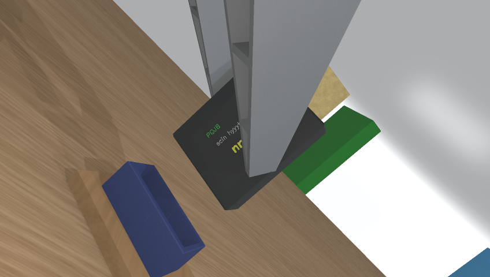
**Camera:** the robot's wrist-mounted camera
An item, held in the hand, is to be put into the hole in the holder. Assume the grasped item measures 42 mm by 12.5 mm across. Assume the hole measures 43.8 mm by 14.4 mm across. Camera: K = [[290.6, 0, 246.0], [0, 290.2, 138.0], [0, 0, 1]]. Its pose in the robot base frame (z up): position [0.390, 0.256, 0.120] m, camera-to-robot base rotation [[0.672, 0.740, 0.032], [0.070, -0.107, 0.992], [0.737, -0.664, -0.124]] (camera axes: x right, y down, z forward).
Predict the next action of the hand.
It's lined up and straight, so guide it straight in.

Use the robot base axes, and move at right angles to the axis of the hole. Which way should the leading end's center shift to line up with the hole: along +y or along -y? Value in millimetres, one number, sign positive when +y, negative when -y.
0.3

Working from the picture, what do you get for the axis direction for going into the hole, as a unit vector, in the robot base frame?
[0.00, 0.00, -1.00]

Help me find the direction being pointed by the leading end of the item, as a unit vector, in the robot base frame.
[0.00, 0.00, -1.00]

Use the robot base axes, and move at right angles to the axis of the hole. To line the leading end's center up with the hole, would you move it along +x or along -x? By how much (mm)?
-x, 0.6 mm

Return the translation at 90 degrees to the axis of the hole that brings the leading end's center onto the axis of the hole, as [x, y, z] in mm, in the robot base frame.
[-0.6, 0.3, 0.0]

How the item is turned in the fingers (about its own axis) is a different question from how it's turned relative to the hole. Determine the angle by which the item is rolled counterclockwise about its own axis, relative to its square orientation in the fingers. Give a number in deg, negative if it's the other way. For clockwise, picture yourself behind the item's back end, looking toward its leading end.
30
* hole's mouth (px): (167, 203)
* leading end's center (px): (203, 172)
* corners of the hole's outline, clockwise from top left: (134, 164), (153, 167), (200, 242), (184, 247)
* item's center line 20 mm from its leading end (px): (236, 142)
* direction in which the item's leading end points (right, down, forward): [-0.74, 0.66, 0.12]
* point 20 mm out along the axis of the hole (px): (199, 174)
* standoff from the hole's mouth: 22.2 mm
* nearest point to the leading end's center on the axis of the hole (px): (202, 171)
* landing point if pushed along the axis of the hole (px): (167, 204)
